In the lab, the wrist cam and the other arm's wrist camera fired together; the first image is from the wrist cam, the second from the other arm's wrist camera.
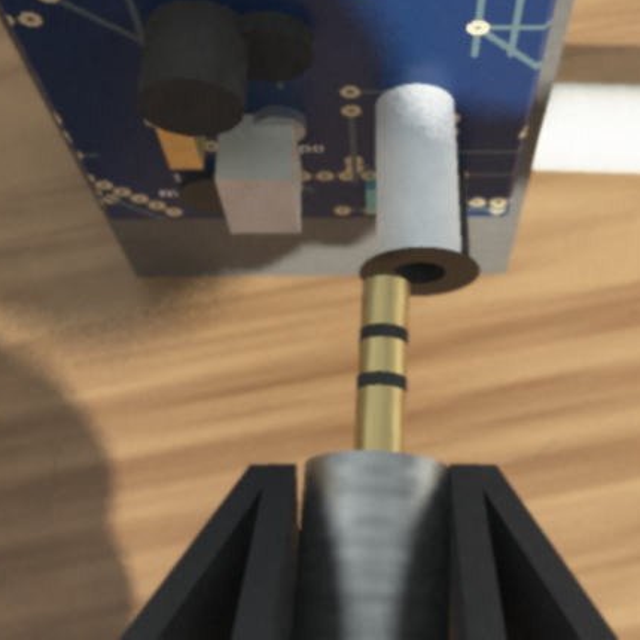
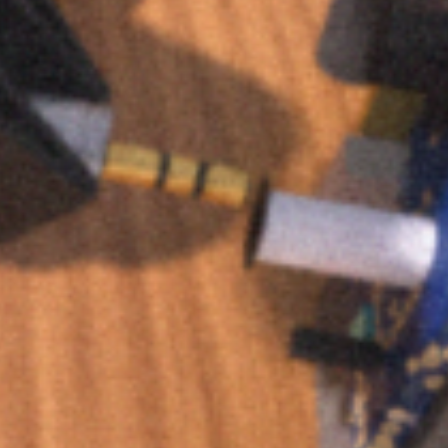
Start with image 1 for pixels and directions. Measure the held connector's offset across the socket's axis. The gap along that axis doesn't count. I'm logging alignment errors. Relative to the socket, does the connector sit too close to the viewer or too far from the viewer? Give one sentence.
It sits too close to the viewer.
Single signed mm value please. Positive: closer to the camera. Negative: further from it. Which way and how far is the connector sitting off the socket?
1.8
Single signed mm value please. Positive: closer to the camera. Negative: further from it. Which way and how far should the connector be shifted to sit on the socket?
-1.8
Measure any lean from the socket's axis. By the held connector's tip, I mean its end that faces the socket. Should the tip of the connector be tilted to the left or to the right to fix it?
The tip should be tilted to the left.
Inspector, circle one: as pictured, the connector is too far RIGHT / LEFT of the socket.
Left
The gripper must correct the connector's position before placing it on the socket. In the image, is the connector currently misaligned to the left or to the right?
To the left
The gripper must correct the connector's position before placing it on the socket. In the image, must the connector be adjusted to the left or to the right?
To the right
